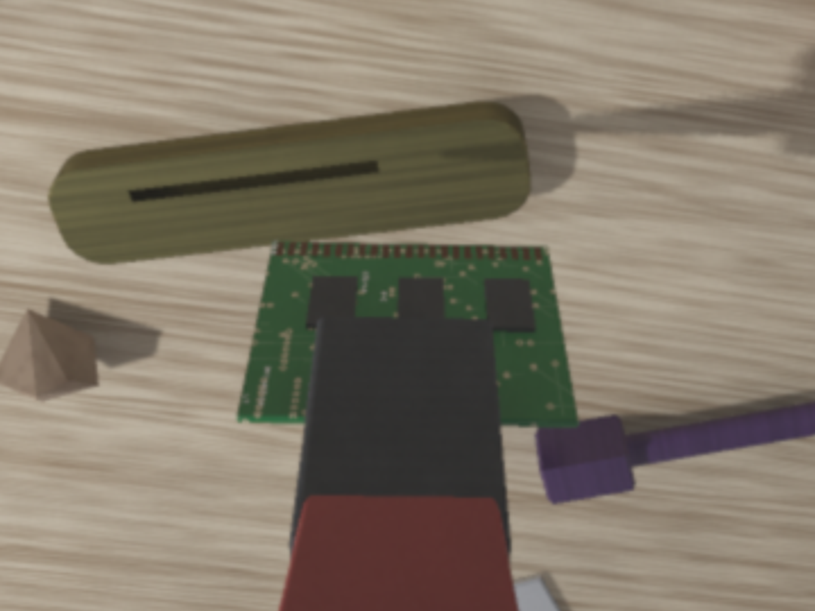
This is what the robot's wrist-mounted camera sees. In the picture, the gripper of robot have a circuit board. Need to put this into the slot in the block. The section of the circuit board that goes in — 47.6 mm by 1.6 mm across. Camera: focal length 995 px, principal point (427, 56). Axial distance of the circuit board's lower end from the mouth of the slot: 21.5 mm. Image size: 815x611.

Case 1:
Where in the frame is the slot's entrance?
(253, 181)
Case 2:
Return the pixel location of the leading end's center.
(410, 246)
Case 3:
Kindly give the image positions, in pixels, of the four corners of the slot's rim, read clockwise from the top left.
(127, 190), (377, 160), (379, 172), (132, 202)
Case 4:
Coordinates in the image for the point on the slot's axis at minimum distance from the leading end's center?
(234, 254)
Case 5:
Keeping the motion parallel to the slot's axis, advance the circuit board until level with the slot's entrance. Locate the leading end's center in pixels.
(411, 174)
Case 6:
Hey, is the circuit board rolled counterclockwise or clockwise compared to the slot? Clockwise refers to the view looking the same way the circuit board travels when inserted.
Clockwise
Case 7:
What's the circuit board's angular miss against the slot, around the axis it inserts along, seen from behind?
10 degrees clockwise
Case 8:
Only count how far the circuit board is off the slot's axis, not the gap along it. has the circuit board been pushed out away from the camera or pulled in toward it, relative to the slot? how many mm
pulled in toward the camera, 6.2 mm
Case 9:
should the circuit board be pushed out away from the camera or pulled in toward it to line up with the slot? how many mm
pushed out away from the camera, 6.2 mm
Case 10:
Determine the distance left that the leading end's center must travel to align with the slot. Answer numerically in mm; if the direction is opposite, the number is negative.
+29.9
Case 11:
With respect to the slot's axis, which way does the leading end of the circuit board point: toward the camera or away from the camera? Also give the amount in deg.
0°
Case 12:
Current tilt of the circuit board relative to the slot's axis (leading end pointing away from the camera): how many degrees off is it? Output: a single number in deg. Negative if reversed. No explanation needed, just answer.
0
